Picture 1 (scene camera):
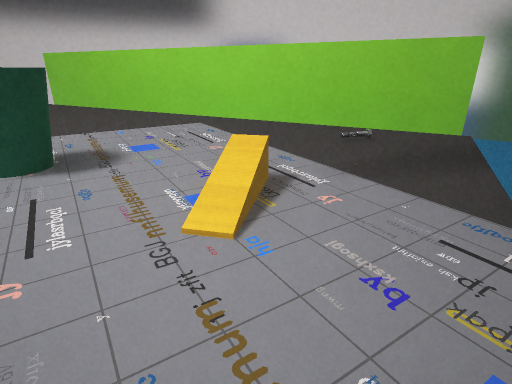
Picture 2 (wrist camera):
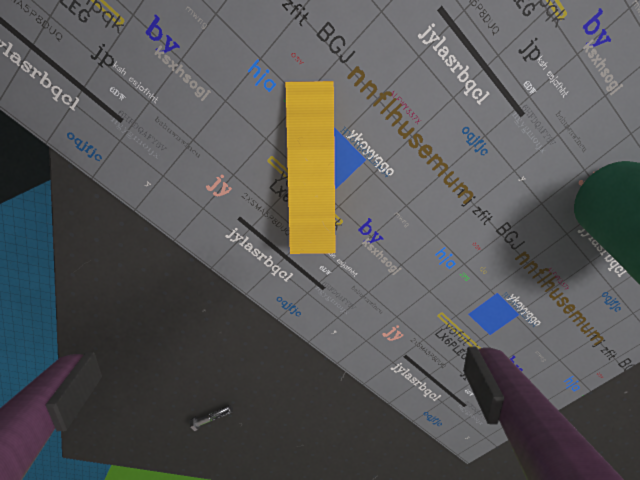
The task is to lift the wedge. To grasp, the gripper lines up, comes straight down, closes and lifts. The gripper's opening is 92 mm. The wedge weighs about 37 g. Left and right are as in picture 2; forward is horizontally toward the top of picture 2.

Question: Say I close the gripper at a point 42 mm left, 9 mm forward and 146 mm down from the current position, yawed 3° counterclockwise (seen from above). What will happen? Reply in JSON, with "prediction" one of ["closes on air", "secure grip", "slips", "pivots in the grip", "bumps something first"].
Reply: {"prediction": "bumps something first"}
